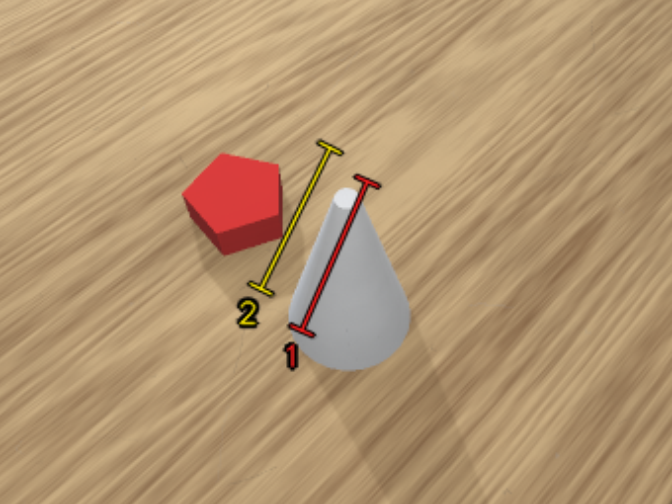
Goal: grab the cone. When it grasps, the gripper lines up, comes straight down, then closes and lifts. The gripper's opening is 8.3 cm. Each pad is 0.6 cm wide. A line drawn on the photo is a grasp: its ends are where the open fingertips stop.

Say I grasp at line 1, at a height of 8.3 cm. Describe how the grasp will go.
It's held firmly, and lifts cleanly.
